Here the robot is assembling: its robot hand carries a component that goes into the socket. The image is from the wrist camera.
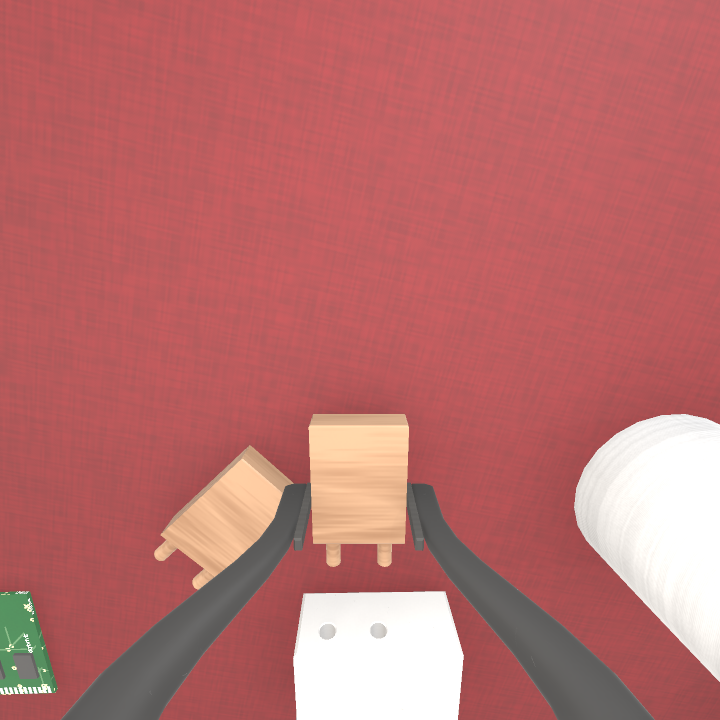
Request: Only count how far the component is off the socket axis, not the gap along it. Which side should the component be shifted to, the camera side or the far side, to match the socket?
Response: The camera side, 6.1 mm.
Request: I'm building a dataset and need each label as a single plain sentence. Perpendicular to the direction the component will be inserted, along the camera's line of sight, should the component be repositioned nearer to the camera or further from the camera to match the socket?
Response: It should be repositioned nearer to the camera.
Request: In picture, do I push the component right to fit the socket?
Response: No
